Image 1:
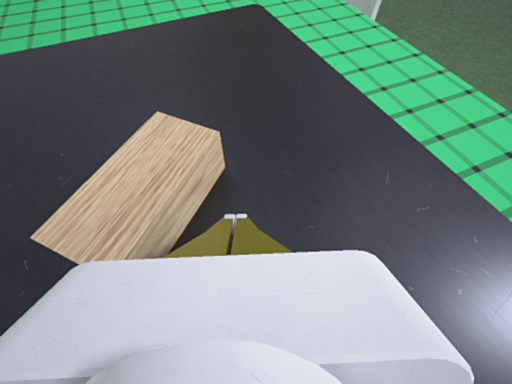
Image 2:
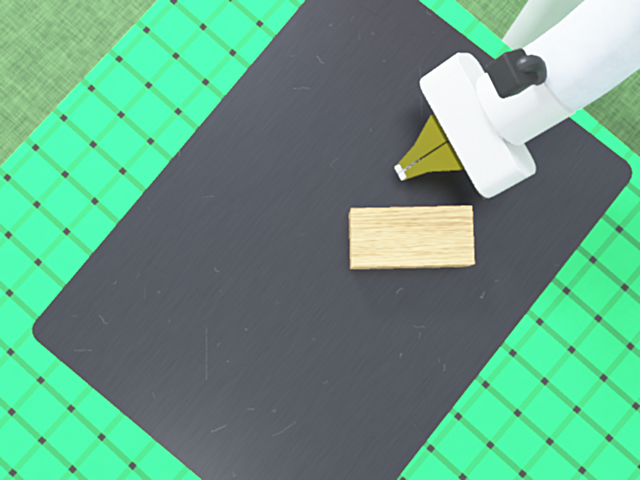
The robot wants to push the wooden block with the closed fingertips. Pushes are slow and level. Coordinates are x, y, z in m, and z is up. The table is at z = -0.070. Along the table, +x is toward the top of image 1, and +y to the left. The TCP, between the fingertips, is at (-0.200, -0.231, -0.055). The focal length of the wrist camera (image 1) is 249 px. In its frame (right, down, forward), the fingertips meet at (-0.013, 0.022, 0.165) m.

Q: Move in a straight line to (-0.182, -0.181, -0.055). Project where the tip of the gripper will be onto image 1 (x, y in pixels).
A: (166, 202)

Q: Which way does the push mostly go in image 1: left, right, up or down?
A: left

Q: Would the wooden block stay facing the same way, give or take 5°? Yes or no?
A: Yes

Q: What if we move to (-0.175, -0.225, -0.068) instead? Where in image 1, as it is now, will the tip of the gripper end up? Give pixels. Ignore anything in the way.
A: (231, 204)

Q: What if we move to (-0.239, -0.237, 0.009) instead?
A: (237, 248)

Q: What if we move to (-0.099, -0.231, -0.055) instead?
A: (241, 122)

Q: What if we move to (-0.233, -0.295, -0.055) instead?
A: (342, 277)
